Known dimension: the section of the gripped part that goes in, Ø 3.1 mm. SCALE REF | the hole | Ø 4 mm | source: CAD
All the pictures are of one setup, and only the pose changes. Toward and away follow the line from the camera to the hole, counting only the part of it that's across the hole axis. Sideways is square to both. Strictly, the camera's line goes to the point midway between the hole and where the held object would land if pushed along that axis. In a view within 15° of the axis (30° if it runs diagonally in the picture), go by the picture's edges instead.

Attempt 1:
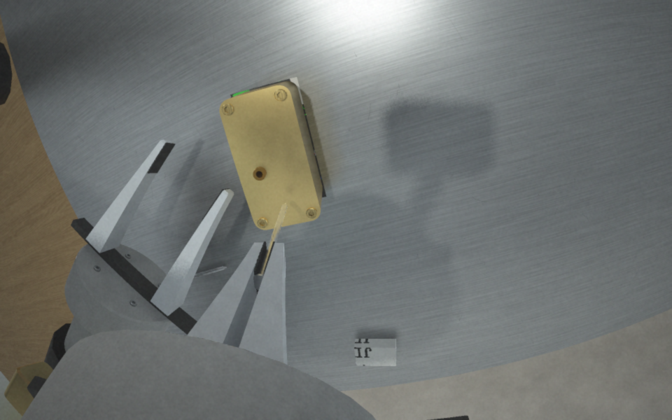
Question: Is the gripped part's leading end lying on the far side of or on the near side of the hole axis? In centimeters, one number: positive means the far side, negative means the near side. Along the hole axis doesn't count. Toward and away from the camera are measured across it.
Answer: +0.70
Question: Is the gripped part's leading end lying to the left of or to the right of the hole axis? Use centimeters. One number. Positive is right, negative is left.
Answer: +2.05

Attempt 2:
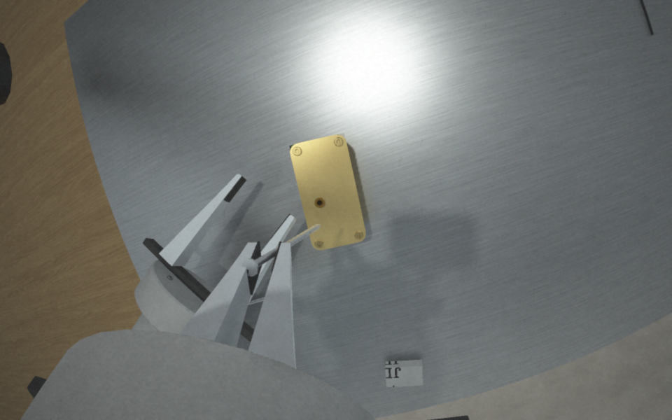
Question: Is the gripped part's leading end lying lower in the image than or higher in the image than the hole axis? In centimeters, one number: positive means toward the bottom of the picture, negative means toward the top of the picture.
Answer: +0.31
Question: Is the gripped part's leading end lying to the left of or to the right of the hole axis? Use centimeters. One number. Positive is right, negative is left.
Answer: +0.30

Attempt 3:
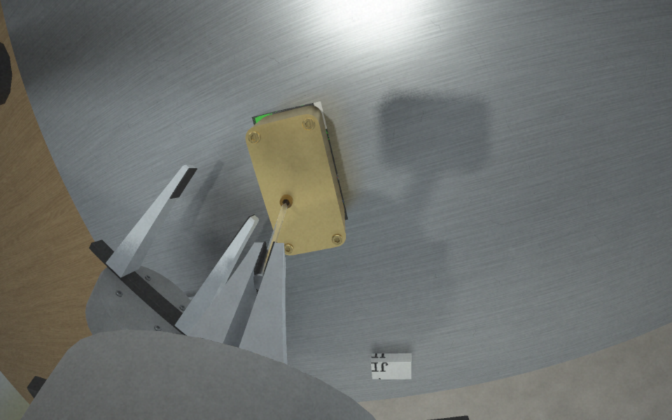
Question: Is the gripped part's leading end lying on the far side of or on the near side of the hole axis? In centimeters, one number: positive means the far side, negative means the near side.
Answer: 0.00
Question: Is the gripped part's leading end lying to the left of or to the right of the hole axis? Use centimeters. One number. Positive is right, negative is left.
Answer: 0.00

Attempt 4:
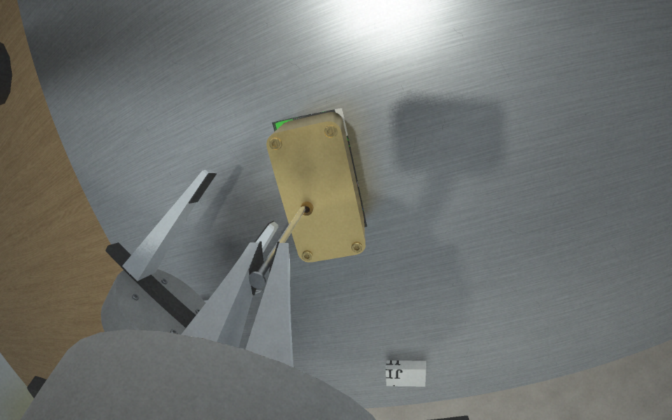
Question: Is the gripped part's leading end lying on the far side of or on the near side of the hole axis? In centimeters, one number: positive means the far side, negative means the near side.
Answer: -0.18
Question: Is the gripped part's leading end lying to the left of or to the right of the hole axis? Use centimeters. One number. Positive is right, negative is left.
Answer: -0.15

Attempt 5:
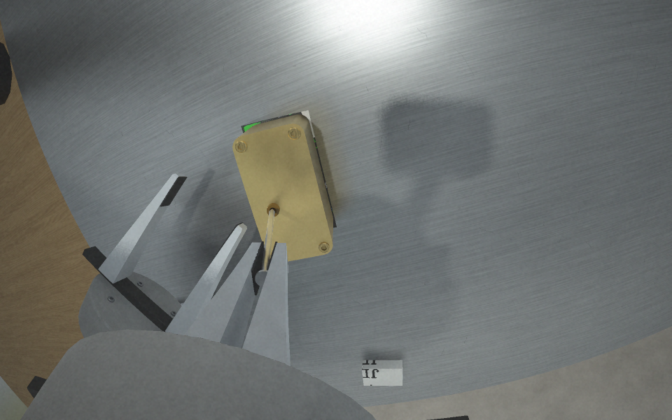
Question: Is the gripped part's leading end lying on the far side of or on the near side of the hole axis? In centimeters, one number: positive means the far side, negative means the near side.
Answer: -0.14
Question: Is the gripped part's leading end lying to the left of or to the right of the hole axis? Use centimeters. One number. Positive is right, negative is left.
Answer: -0.06

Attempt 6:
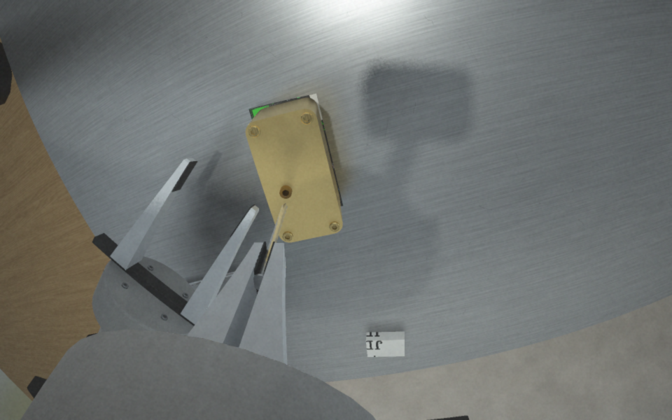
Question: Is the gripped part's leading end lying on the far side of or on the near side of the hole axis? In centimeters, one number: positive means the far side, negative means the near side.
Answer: +0.07
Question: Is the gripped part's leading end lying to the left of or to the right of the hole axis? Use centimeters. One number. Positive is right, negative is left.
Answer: +0.12

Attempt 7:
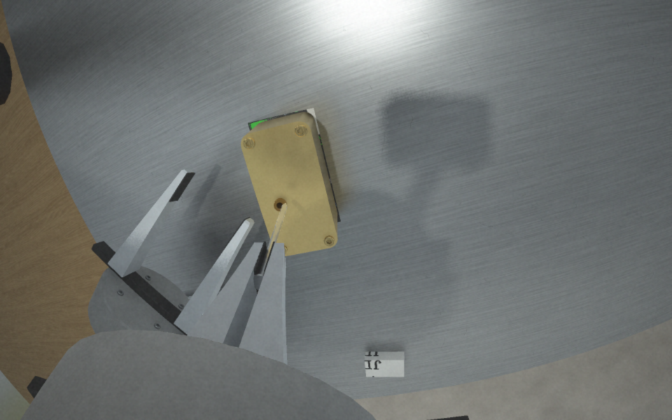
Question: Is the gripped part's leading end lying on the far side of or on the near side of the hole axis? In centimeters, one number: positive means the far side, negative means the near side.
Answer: -0.66
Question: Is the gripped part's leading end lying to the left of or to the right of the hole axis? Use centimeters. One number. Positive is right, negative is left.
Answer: +0.28

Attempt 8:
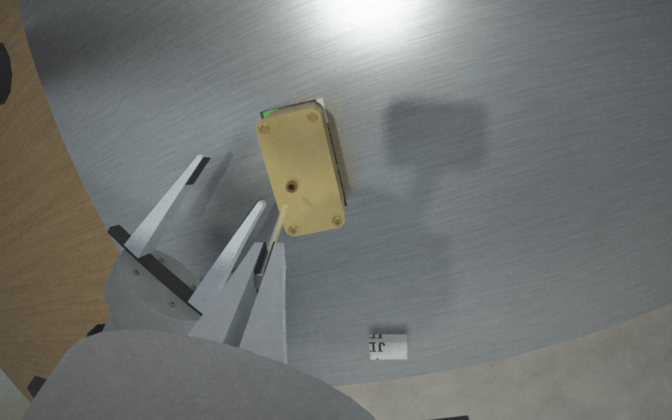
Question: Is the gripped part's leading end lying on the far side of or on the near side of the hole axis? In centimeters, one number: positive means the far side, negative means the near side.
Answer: -0.03
